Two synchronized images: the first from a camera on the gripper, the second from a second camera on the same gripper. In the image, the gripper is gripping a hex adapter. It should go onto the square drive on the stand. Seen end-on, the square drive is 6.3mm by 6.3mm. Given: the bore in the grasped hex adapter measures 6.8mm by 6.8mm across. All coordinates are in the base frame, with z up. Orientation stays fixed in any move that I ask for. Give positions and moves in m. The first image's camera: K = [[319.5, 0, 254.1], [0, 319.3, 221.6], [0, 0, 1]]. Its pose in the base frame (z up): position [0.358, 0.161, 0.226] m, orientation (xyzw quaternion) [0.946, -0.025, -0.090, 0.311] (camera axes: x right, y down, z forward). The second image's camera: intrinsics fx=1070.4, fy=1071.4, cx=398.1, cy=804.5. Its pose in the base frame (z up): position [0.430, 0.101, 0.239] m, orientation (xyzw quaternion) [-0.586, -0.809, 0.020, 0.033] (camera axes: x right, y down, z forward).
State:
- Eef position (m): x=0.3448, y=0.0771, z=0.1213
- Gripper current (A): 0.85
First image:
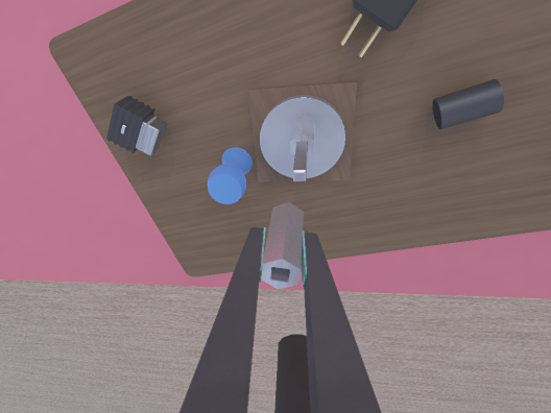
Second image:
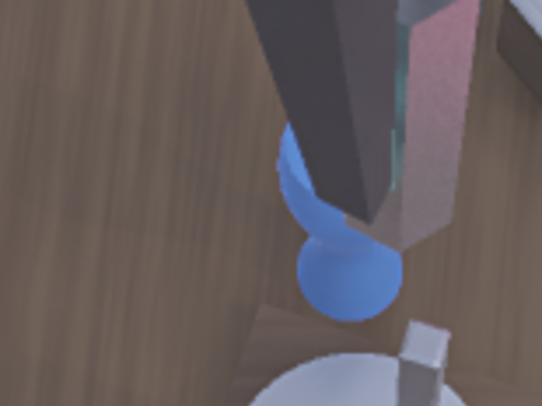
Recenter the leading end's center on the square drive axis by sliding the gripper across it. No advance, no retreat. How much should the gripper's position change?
x=0.0046, y=0.0068, z=0.0000
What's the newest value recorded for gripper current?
0.85 A
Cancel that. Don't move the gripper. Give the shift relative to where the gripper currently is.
x=0.0000, y=0.0000, z=0.0000
